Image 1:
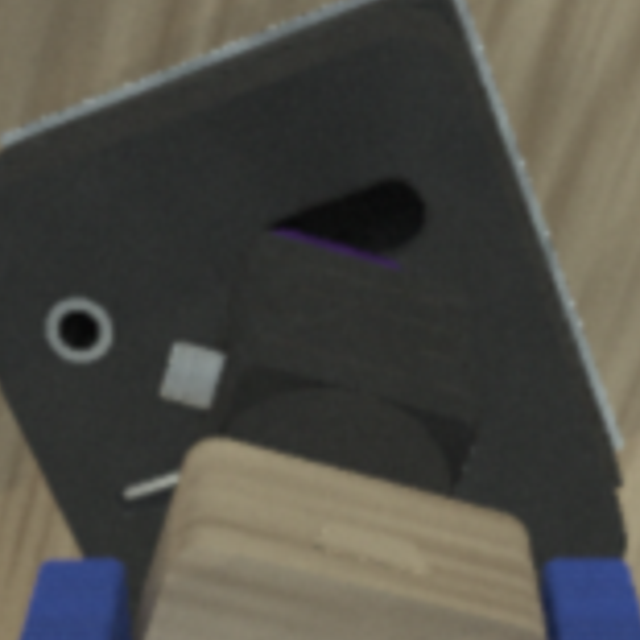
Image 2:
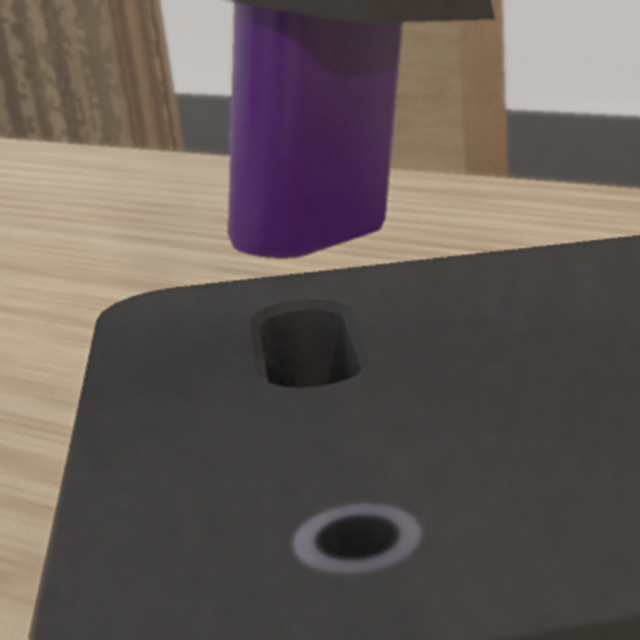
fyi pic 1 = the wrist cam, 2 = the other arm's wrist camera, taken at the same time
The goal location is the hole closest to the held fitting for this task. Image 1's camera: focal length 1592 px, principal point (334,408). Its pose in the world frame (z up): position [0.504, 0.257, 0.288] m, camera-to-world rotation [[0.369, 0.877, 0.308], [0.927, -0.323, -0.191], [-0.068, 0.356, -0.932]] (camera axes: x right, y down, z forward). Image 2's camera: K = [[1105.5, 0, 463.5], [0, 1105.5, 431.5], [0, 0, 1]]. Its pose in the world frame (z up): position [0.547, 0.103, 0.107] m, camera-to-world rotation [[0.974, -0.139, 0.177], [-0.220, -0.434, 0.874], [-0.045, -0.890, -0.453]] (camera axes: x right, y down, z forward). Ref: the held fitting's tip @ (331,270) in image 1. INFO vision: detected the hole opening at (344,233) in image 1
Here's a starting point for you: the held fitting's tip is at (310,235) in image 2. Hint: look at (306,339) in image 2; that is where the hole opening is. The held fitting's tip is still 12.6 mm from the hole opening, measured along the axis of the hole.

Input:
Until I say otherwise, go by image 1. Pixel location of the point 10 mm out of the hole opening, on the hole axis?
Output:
(340,251)

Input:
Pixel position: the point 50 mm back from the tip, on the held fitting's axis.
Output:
(330,455)

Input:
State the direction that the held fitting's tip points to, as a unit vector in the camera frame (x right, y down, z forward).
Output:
[0.00, -0.49, 0.87]

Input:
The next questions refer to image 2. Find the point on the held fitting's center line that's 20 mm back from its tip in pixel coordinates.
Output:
(322,39)

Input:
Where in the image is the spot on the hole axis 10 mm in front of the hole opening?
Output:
(296,254)

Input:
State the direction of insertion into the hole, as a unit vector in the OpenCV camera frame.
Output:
[0.04, 0.89, 0.45]

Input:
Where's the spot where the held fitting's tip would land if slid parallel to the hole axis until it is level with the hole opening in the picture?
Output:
(322,343)

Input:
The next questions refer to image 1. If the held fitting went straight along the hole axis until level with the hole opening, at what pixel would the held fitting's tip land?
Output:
(337,247)

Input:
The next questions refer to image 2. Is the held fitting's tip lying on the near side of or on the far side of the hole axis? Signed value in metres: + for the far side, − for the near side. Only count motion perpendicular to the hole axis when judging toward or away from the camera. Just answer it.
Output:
-0.0017

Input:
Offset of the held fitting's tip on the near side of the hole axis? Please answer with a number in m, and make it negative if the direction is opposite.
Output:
0.0017

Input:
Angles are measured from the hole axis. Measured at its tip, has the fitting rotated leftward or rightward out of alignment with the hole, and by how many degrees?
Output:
Leftward, 9°

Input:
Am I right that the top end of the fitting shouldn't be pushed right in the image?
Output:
Yes

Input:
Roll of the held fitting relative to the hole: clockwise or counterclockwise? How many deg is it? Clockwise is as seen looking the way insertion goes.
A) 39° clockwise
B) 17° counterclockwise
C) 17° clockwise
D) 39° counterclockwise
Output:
A

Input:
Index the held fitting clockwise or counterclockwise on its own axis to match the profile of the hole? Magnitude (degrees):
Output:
Counterclockwise, 39°

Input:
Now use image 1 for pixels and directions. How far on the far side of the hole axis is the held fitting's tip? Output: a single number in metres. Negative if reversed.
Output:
0.0024

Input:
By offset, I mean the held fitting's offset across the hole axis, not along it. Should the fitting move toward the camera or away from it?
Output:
toward
